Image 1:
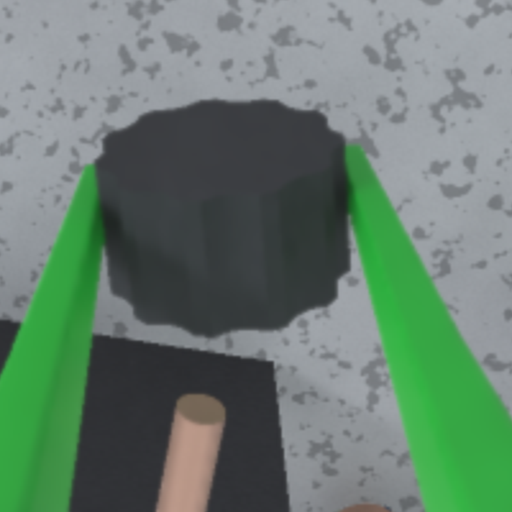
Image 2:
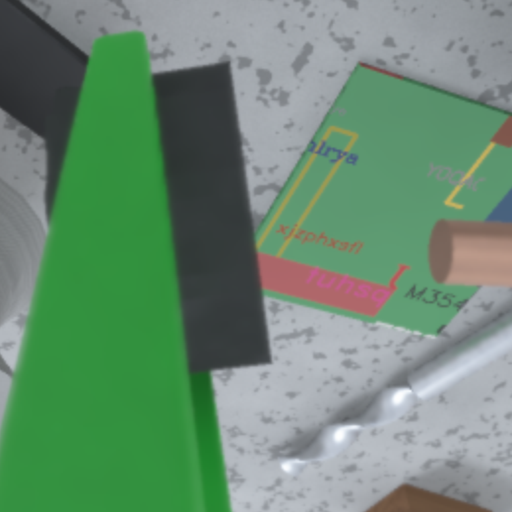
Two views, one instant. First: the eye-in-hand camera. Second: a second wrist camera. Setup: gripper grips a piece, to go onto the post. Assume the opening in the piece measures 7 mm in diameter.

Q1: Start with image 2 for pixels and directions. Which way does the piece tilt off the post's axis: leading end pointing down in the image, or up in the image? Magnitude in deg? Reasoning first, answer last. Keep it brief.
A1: Leading end at (251, 211)
10 mm back along its center line: (158, 224)
If it were straight, that would be at (156, 206)
The difference has a component of 17.6 px down in the image
At about 9.44 px/mm, that's 17.6 / 9.44 = 1.9 mm
Its tail end leans asin(1.9 / 10) = 11° that way, so its leading end points up in the image
=> Up, 11°
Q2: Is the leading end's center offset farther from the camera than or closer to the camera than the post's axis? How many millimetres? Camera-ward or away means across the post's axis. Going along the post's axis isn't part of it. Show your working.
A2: Image 2: leading end at (251, 211), post at (440, 251)
Image 1: leading end at (228, 269), post at (201, 409)
Let g be the gap along the axis, d the offset away from image 2's camera, and s the offset downward in image 2
s ≈ -3.1 mm
In image 2 it looks 19.1 mm out along the axis: 0.93 g + 0.37 d + 0.01 s = 19.1
In image 1 it looks -0.1 mm across the axis (right is positive): -0.76 d - 0.65 s = -0.1
Solving: g = 19.5 mm, d = 2.8 mm
=> Farther, 2.8 mm
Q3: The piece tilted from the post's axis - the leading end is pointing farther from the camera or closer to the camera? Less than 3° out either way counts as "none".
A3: Closer
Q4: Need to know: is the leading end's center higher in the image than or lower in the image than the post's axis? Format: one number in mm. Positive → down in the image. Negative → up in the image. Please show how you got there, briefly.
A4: Leading end at (251, 211), post at (440, 251)
Gap along the axis ≈ 19.4 mm
Pushed straight on, it lands at (431, 221)
Its miss has a component of 29.4 px up in the image
Scale that way ≈ 9.52 px/mm
Offset = 29.4 / 9.52 = 3.1 mm
=> -3.1
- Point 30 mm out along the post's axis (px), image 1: (240, 212)
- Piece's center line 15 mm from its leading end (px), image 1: (219, 166)
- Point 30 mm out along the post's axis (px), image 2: (151, 236)
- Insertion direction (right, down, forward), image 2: [1.00, 0.05, 0.05]
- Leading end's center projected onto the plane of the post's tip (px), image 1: (204, 391)
